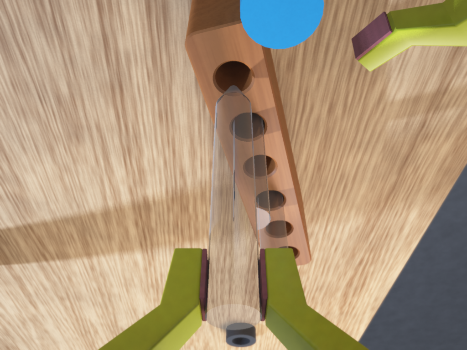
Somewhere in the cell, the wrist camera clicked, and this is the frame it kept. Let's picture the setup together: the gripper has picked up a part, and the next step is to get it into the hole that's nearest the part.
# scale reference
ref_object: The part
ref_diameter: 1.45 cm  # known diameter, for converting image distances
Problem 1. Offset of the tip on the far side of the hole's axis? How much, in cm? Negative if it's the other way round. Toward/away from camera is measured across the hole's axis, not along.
0.08
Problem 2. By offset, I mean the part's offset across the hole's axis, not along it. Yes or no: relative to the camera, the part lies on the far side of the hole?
Yes
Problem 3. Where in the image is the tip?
x=233, y=88
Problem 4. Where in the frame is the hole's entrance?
x=233, y=78
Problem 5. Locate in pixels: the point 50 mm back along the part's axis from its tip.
x=233, y=172
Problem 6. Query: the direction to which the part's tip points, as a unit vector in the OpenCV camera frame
[0.00, -0.72, 0.70]
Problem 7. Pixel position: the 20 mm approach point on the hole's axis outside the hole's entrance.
x=233, y=106
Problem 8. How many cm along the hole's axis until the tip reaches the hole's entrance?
0.65 cm
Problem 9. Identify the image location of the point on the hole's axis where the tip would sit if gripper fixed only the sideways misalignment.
x=233, y=87
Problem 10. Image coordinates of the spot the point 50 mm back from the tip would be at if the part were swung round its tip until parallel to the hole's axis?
x=233, y=172
